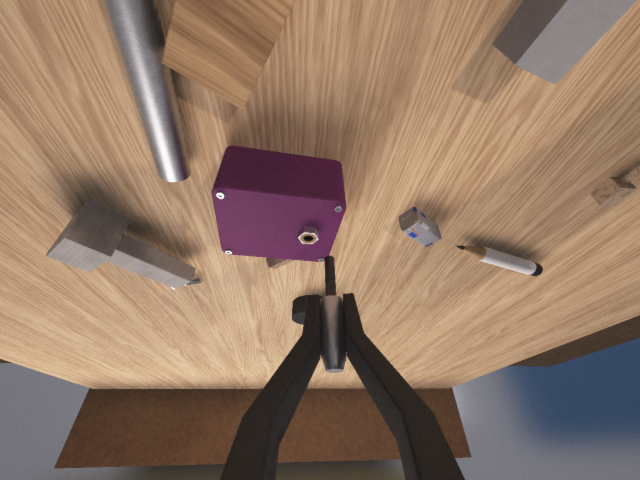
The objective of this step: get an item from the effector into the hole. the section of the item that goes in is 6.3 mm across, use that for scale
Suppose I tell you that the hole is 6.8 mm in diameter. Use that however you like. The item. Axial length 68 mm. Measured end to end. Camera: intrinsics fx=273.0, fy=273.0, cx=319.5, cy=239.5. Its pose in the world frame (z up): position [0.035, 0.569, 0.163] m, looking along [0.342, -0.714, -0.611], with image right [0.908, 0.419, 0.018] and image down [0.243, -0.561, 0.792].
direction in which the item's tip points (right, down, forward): [-0.02, -0.79, 0.61]
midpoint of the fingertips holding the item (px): [331, 306]
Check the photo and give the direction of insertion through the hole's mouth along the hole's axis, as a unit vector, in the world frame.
[0.00, 0.00, -1.00]
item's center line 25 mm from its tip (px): [330, 292]
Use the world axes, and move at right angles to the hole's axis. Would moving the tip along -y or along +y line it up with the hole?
-y
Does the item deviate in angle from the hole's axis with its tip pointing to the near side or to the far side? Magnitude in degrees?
0°
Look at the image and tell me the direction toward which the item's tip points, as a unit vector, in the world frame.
[0.00, 0.00, -1.00]
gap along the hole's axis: 17 mm
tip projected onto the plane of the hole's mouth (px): [328, 236]
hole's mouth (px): [308, 238]
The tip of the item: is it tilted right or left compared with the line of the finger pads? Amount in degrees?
0°
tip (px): [329, 257]
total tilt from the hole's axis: 0°
